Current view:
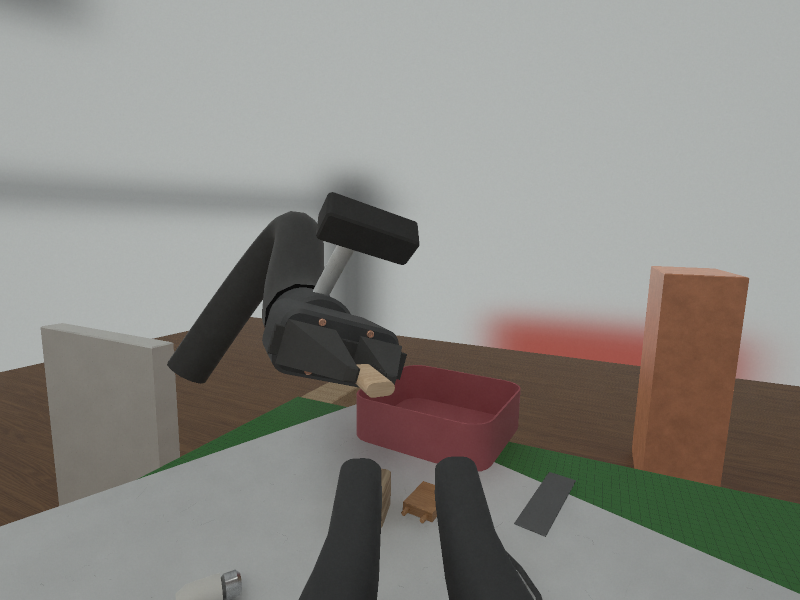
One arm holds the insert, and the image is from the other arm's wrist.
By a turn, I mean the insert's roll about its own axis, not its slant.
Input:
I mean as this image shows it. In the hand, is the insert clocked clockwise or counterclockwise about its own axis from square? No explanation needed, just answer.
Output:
Counterclockwise
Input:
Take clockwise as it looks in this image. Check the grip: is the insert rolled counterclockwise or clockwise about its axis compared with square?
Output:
Counterclockwise
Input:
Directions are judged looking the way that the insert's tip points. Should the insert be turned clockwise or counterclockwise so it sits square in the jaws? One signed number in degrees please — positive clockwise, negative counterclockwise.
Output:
-17.0
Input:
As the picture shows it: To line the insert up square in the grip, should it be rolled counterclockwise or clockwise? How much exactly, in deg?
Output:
Clockwise, 17.0 degrees
